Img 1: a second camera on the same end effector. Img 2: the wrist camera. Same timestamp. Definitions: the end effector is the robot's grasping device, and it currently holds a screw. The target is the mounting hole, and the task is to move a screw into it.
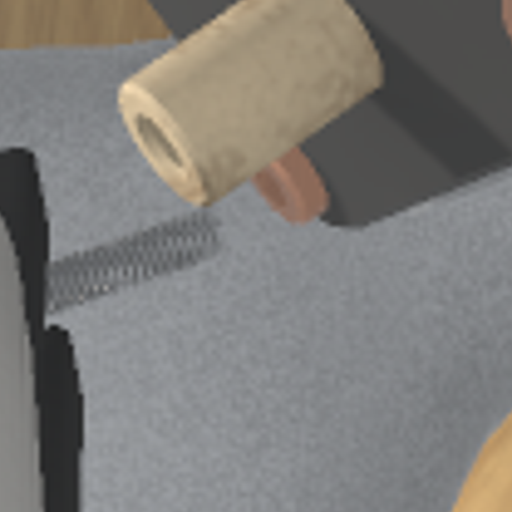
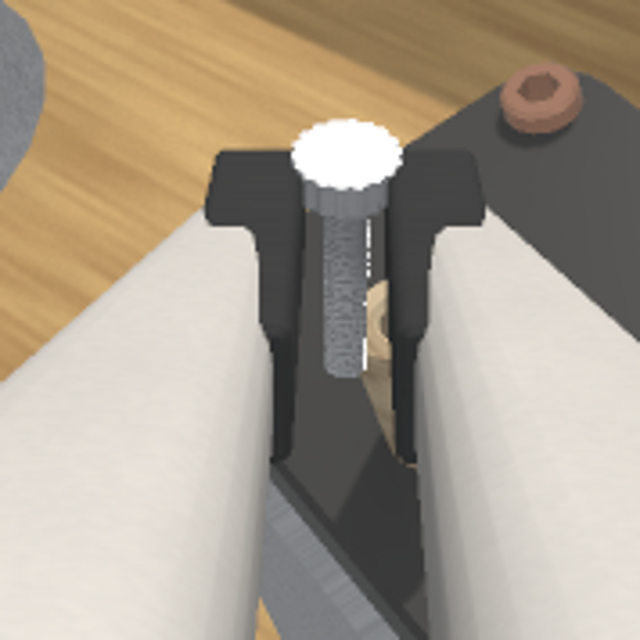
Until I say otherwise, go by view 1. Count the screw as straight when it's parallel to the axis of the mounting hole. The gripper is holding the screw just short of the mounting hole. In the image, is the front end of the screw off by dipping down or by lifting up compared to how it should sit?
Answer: down
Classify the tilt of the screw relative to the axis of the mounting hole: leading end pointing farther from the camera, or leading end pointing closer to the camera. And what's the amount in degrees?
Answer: Farther, 4°
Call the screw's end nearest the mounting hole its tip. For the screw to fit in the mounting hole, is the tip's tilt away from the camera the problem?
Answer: Yes
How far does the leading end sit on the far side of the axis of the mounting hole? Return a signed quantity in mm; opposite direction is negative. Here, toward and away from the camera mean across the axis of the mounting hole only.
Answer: -1
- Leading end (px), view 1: [215, 230]
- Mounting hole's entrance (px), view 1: [161, 148]
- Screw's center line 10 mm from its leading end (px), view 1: [53, 287]
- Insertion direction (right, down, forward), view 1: [0.82, -0.56, 0.15]
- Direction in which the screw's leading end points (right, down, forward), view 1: [0.93, -0.31, 0.18]
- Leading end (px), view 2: [345, 364]
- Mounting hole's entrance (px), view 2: [402, 316]
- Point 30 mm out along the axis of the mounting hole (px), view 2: [286, 3]
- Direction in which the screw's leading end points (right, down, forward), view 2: [0.02, 0.77, 0.64]
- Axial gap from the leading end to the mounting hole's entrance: 1 mm
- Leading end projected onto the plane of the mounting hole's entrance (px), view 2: [347, 369]
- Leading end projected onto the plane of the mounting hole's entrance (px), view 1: [223, 225]
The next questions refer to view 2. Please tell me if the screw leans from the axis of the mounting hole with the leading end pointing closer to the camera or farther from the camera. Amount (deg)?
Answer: Closer, 1°
